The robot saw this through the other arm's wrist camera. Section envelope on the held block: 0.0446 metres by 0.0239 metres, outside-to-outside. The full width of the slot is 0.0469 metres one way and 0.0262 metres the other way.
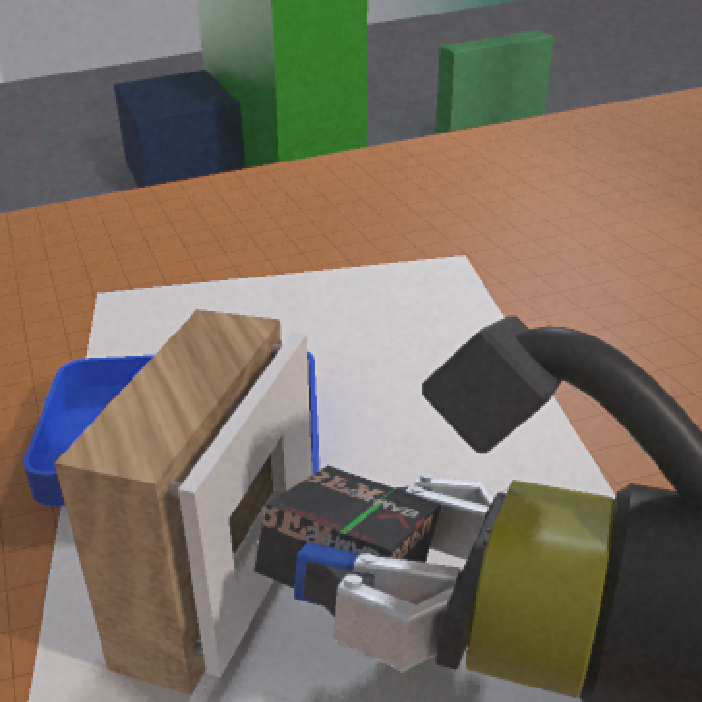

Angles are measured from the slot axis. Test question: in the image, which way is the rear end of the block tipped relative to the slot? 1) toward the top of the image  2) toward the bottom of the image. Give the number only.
2

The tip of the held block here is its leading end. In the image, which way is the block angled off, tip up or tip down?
Tip up

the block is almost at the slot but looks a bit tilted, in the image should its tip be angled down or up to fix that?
its tip should be angled down.

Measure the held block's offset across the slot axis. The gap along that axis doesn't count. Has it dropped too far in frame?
Yes

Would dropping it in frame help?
No

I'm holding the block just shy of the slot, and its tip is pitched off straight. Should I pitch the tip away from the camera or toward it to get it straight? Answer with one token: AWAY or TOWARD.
TOWARD

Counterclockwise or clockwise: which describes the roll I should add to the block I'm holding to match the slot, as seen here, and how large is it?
Counterclockwise, 19°.

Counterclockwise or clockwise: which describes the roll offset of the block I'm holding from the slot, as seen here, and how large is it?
Clockwise, 19°.
